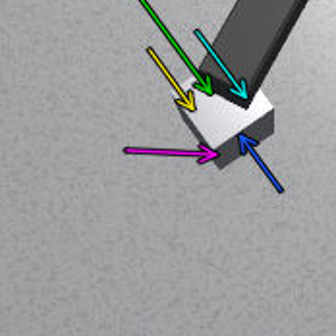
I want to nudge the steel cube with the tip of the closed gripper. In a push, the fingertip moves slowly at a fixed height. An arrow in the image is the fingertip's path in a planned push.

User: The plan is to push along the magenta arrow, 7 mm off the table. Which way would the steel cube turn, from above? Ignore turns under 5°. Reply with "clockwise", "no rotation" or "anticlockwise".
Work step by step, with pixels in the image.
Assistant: The push goes from (126, 150) to (215, 154).
In the image, it goes mostly right.
The center of mass is at (225, 113). Projected to the push's height, it's at (226, 117).
The push's line passes below the center of mass.
Pushing right, below the center of mass, turns it counterclockwise.
Answer: anticlockwise
